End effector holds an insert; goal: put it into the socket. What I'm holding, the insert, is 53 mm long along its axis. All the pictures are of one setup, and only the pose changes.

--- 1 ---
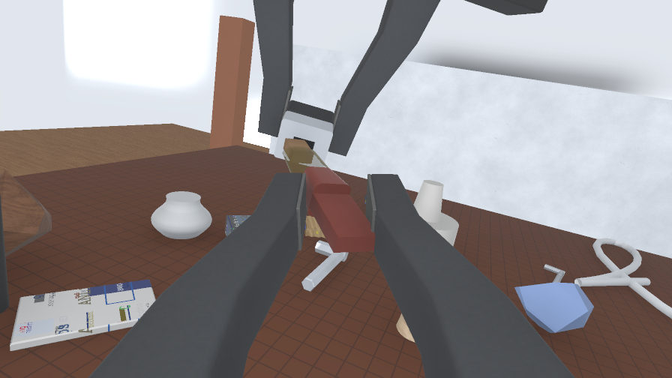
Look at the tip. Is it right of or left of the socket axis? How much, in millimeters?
left, 3.2 mm
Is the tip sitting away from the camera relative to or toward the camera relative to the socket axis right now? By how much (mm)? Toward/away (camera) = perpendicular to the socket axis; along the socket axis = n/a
toward, 0.1 mm
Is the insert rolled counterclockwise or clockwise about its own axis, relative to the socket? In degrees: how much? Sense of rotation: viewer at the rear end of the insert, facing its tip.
counterclockwise, 1°
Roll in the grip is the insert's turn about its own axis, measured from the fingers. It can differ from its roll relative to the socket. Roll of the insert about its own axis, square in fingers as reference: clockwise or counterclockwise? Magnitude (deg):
clockwise, 16°
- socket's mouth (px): [303, 144]

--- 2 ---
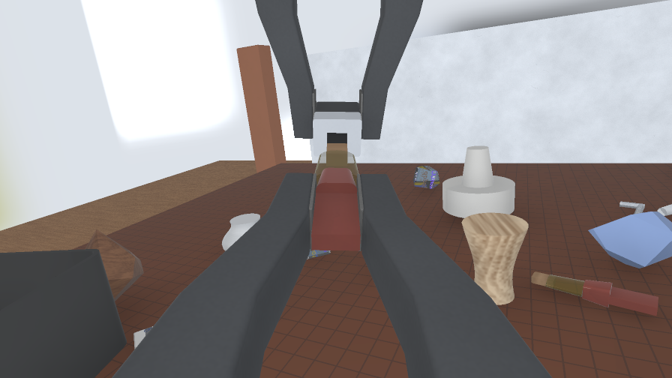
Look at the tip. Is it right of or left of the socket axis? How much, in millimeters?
0.0 mm
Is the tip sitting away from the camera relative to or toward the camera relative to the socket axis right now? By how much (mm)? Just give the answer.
0.0 mm
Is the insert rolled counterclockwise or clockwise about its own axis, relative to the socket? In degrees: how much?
0°
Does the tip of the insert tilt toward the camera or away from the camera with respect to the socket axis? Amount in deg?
0°
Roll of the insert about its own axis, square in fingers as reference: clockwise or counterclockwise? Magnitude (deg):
0°
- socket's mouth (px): [337, 138]

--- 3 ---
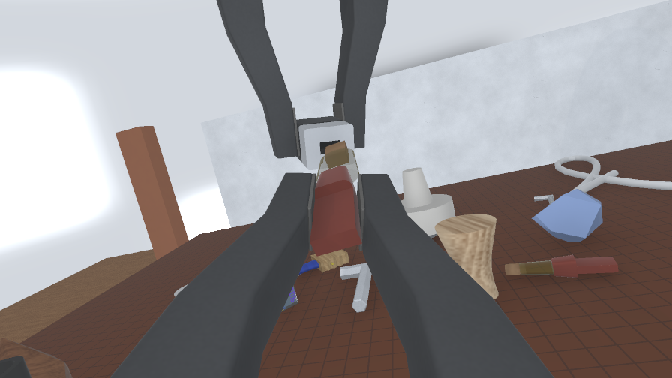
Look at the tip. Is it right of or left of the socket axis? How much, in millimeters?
right, 1.9 mm
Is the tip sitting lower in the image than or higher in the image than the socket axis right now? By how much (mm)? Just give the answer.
higher, 0.1 mm
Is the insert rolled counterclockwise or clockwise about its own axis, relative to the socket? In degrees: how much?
counterclockwise, 18°
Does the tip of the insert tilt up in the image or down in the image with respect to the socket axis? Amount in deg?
up, 10°
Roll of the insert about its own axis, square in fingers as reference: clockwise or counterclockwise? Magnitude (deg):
counterclockwise, 21°
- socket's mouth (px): [330, 147]

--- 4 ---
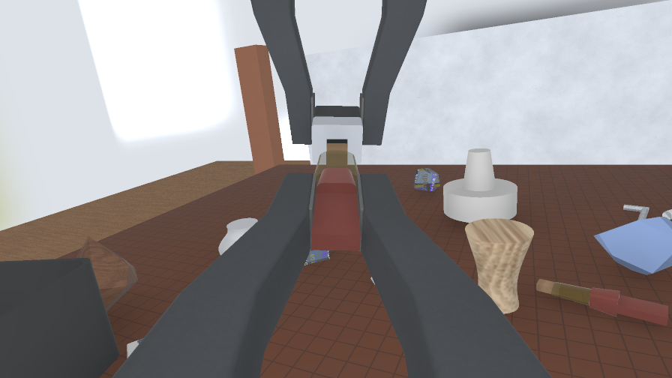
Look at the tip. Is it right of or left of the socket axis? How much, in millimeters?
0.0 mm
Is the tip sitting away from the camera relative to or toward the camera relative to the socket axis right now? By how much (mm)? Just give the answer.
away, 0.2 mm
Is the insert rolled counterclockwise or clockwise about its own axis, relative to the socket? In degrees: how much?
0°
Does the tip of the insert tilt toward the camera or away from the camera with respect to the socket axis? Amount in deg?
0°
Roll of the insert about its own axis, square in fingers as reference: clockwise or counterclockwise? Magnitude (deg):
0°
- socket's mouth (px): [337, 144]

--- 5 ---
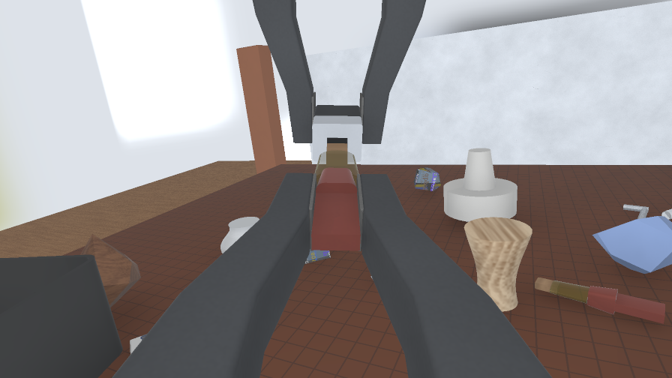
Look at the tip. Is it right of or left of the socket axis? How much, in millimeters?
0.0 mm
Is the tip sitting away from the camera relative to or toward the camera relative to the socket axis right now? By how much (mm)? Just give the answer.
toward, 0.2 mm
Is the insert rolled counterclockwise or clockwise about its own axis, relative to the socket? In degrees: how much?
0°
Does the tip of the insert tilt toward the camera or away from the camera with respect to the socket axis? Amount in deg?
0°
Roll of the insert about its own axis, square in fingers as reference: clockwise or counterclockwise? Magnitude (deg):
0°
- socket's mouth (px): [337, 143]

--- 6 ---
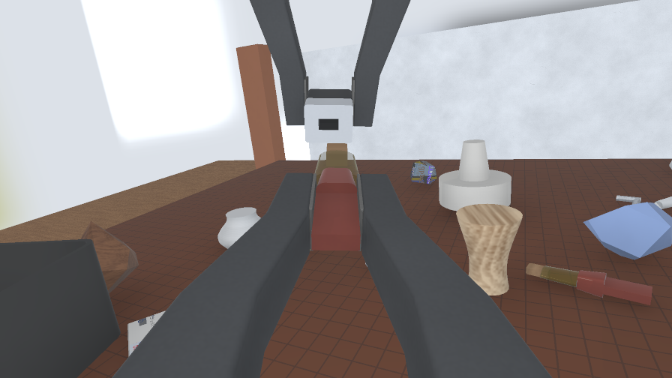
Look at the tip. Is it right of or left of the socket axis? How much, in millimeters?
right, 3.3 mm
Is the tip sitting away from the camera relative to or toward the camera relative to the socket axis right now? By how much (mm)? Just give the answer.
away, 4.4 mm
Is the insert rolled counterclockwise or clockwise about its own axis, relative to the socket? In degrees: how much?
0°
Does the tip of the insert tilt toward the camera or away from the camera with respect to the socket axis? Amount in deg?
0°
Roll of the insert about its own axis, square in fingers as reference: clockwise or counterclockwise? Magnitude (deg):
0°
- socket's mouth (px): [328, 124]

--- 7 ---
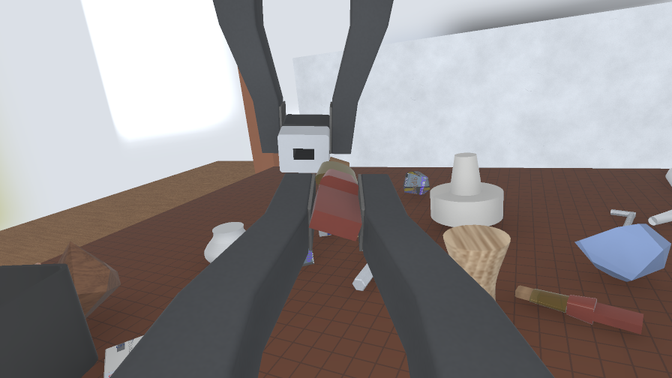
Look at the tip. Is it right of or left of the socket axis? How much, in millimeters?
right, 12.3 mm
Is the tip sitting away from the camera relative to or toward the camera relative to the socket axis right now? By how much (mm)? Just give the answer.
away, 1.7 mm
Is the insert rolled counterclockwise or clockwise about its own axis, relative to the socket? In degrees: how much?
clockwise, 17°
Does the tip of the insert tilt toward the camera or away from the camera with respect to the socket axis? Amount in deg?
away, 11°
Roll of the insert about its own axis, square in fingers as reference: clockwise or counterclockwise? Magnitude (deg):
clockwise, 17°
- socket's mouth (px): [303, 154]
